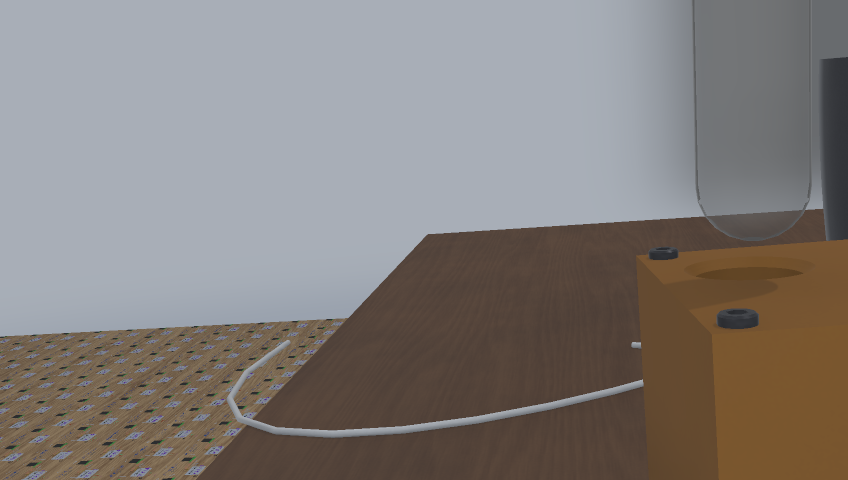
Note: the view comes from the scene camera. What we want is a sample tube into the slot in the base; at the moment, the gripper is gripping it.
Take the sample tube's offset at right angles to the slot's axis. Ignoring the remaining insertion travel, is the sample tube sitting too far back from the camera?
No.

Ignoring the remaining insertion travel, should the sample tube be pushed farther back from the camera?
Yes.

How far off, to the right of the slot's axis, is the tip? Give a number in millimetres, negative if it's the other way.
1.2

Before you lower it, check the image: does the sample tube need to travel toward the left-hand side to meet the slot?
Yes

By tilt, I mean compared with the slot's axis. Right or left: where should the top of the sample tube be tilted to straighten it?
left

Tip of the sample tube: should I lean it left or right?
Right.
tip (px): [753, 239]
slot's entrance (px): [748, 267]
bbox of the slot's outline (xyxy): [693, 258, 805, 278]
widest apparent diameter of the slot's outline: 111 px
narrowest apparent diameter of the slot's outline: 20 px
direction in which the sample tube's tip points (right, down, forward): [0.07, 0.98, 0.18]
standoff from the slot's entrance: 8.6 mm
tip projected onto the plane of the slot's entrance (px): [755, 282]
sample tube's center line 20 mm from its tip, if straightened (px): [749, 136]
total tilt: 3 degrees
